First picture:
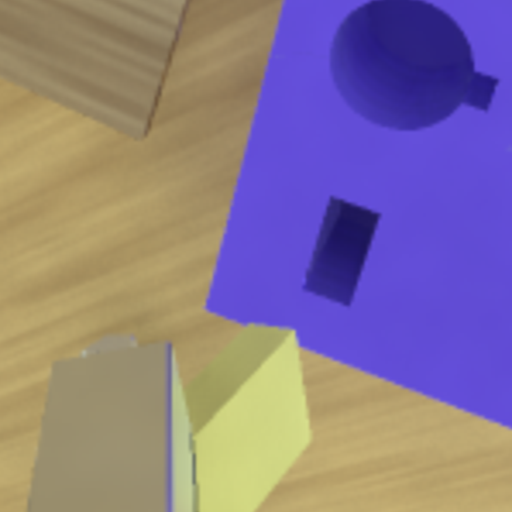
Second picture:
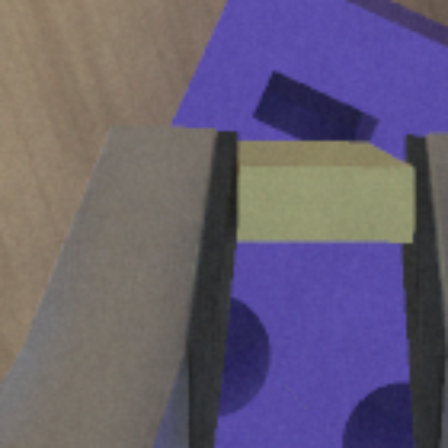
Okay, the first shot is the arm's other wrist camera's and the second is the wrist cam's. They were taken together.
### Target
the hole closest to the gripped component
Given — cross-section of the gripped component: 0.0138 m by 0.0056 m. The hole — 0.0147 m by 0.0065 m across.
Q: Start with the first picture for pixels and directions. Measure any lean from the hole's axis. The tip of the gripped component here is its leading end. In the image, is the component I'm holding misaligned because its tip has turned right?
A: Yes

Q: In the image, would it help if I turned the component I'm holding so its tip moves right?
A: No

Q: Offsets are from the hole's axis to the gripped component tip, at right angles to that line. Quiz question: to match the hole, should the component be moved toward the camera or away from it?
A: Toward it

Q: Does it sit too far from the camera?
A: Yes.

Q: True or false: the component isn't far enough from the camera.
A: False

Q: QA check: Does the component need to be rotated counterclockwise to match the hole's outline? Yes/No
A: No

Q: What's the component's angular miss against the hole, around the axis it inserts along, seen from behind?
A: 23 degrees counterclockwise

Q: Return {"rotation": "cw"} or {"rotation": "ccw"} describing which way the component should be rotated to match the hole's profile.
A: {"rotation": "cw"}
